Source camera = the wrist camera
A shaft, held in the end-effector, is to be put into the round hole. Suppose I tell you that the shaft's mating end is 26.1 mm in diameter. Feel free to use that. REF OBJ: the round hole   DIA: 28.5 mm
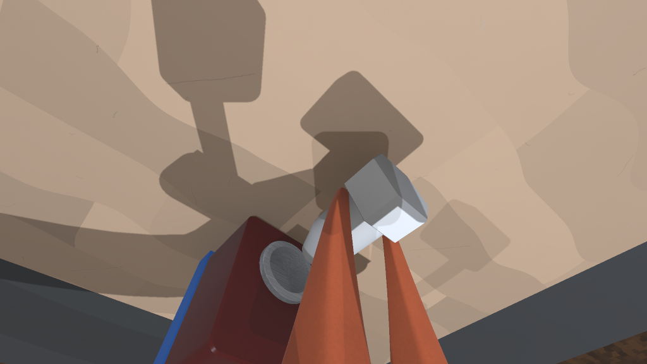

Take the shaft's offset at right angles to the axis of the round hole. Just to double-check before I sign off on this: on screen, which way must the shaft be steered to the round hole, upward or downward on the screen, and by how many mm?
Upward, 0.9 mm

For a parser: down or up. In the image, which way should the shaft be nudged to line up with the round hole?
up

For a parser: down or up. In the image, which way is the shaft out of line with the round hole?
down
